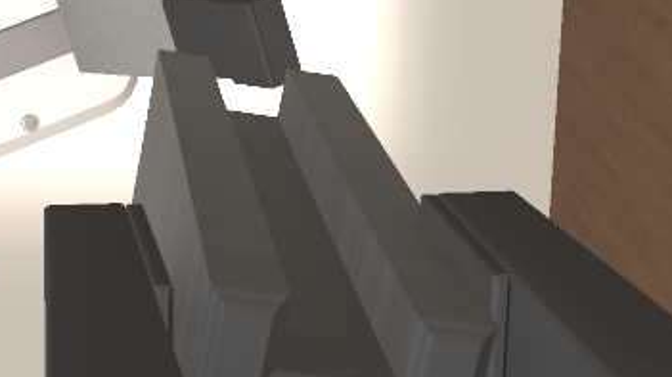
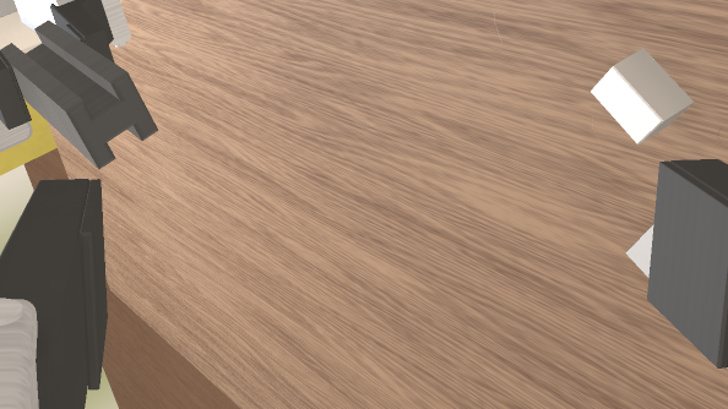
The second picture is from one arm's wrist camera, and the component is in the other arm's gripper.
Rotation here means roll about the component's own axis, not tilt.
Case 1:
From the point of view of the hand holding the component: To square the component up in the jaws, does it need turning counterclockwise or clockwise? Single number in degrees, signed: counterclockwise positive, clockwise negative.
+9.4

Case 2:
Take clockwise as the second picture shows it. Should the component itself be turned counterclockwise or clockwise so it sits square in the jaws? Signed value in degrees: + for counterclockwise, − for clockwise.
-9.4

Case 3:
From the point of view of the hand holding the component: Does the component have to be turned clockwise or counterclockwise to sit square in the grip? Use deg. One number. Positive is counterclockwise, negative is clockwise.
+9.4
